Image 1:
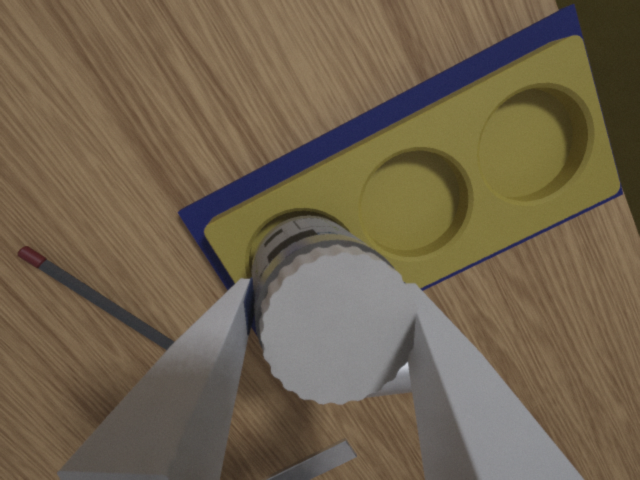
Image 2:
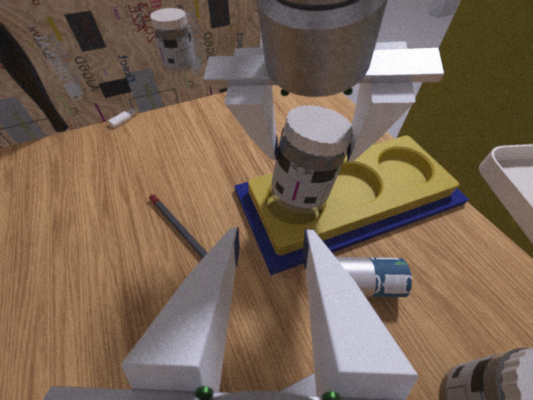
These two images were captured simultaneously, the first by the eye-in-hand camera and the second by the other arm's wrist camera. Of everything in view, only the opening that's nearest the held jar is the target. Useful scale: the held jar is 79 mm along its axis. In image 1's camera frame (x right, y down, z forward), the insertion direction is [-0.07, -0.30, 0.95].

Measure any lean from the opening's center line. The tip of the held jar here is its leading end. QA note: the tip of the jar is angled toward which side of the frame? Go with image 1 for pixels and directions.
Left
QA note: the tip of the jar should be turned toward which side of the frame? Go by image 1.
Right
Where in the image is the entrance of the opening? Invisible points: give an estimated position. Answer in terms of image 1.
(302, 263)
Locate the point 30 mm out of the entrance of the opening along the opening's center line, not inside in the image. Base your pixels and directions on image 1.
(304, 286)
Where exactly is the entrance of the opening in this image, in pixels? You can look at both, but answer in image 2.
(295, 198)
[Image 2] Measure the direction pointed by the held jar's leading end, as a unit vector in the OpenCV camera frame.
[-0.13, 0.68, 0.72]
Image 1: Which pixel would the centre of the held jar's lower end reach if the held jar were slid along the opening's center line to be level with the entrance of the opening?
(306, 262)
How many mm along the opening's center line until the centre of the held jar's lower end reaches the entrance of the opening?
9 mm
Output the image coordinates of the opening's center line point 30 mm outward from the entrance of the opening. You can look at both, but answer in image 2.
(298, 178)
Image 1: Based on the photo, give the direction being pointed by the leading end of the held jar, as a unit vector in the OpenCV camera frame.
[-0.18, -0.19, 0.96]
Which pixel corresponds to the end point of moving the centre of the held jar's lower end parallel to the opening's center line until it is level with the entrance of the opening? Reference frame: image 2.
(297, 198)
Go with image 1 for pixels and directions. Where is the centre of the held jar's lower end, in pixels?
(306, 269)
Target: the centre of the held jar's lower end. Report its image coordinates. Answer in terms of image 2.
(298, 192)
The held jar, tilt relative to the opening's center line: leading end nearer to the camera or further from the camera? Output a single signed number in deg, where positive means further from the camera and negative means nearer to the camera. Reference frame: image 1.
5.6
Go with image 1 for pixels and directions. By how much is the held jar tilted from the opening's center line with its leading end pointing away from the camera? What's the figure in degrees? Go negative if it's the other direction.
5.6
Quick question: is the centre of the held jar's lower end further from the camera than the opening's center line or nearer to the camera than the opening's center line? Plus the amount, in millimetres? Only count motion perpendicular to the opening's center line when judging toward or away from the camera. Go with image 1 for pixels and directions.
0 mm
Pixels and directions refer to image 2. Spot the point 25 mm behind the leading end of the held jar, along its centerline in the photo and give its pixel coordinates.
(304, 174)
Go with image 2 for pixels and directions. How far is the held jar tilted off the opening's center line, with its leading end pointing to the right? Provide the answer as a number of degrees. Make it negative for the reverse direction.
-6.2
